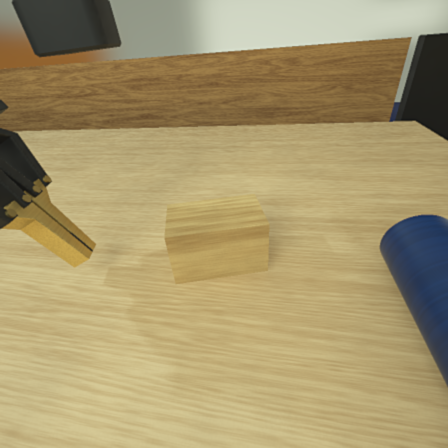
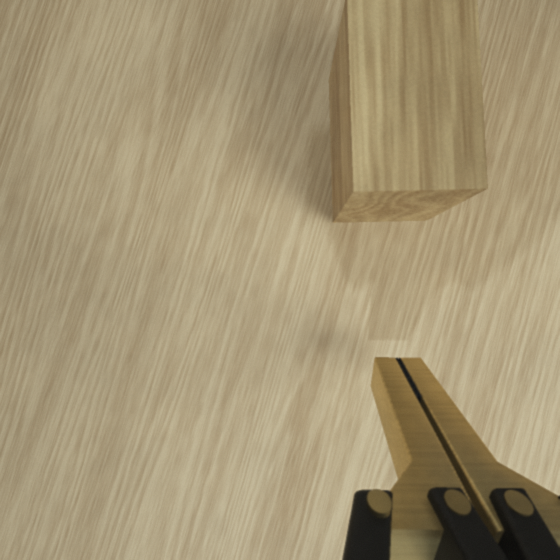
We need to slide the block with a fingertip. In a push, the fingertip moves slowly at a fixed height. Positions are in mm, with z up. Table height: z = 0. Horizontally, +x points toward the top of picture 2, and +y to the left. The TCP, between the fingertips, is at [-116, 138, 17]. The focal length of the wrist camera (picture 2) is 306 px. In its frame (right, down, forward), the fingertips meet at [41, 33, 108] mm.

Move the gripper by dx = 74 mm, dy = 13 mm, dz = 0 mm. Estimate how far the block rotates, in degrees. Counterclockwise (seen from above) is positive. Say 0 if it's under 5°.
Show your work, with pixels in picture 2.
The push goes from [395, 372] to [354, 167].
In picture 2, it goes mostly up.
The center of mass is at [393, 123].
The push's line passes left of the center of mass.
Pushing up, left of the center of mass, turns it clockwise.
Answer: -11

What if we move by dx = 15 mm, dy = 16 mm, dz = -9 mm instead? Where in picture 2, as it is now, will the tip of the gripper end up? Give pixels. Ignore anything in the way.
[345, 326]

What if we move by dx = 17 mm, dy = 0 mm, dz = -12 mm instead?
[383, 320]

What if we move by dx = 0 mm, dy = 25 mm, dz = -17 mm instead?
[317, 362]
